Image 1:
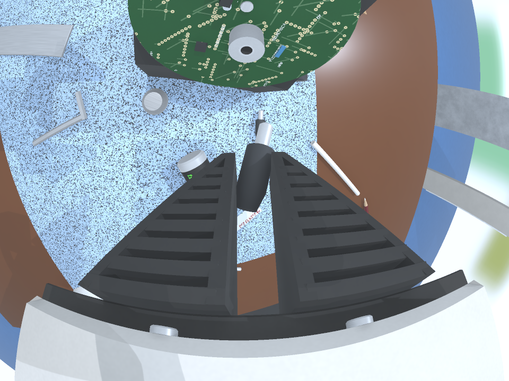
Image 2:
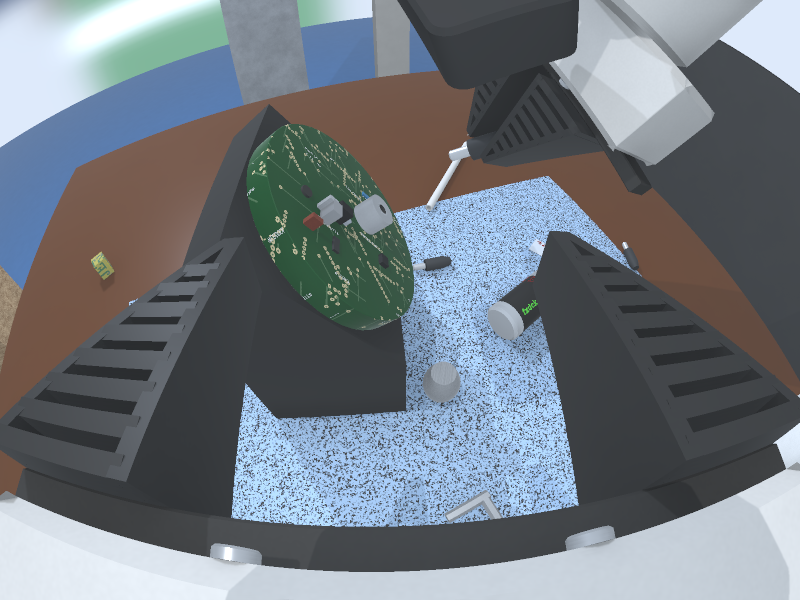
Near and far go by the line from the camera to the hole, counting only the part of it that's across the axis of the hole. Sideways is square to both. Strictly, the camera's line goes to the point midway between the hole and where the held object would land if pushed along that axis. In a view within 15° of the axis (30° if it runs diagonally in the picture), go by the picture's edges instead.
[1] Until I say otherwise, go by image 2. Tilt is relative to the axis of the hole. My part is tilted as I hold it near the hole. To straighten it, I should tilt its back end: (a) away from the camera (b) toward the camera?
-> a

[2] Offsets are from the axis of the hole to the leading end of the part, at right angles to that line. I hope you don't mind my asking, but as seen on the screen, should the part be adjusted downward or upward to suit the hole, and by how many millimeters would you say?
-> Downward, 5.7 mm

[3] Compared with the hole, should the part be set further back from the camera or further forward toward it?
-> Further forward

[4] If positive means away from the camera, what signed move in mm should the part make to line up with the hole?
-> -4.7 mm

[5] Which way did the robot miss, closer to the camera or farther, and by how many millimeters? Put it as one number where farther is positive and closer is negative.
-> +4.7 mm

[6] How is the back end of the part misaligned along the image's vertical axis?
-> Tilted down

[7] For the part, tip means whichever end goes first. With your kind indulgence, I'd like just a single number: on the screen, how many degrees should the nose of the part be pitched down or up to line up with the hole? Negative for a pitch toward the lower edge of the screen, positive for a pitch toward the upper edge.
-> -12°

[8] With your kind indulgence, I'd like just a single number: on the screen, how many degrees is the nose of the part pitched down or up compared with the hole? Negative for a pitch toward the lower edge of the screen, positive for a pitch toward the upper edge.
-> +12°
